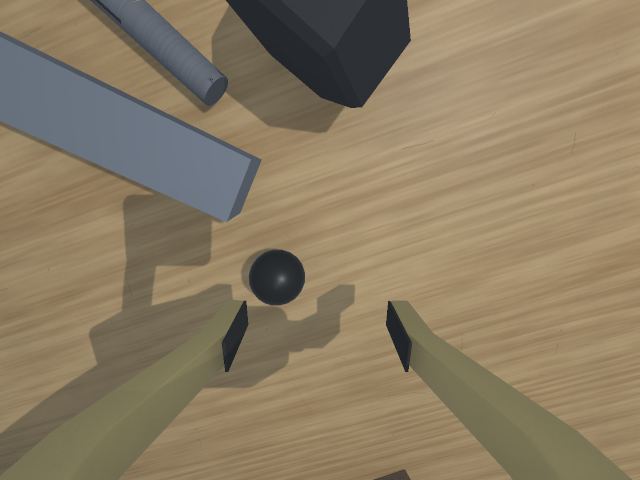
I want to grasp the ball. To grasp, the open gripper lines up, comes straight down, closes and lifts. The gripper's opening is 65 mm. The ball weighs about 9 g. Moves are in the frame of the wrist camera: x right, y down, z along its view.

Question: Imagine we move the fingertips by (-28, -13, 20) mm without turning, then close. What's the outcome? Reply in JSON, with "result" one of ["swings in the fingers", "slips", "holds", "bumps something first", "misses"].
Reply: {"result": "holds"}
